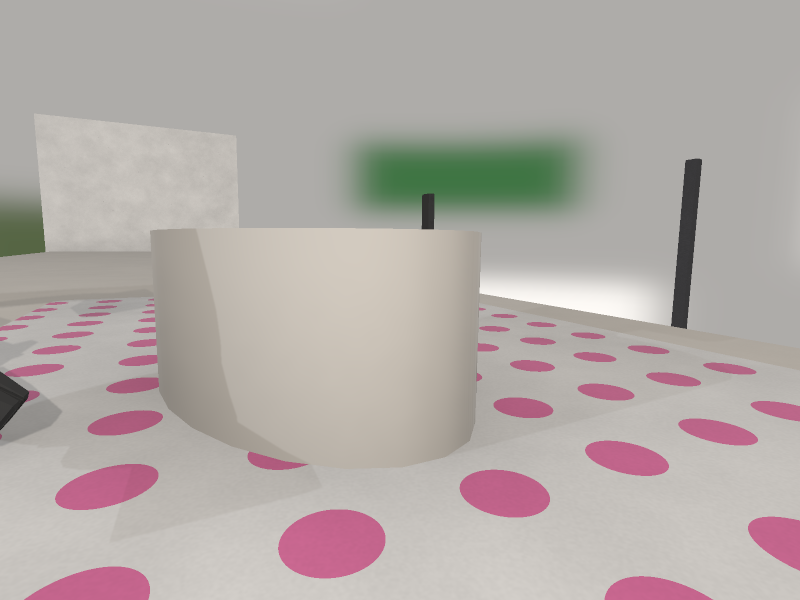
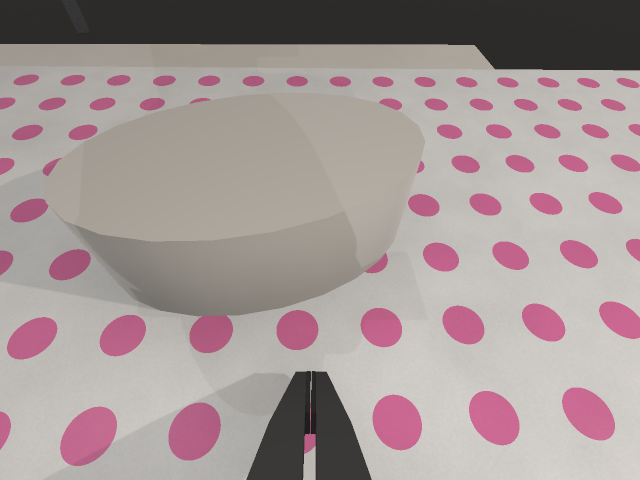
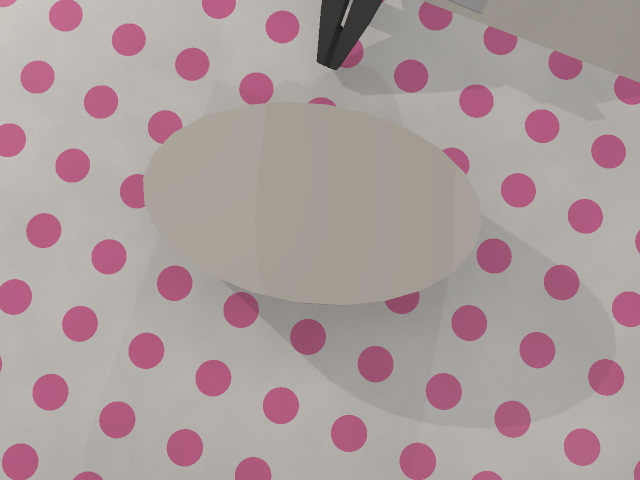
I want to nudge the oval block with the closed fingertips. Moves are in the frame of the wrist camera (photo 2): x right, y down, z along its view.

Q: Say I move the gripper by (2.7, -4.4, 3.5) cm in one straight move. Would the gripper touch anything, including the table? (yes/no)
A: yes
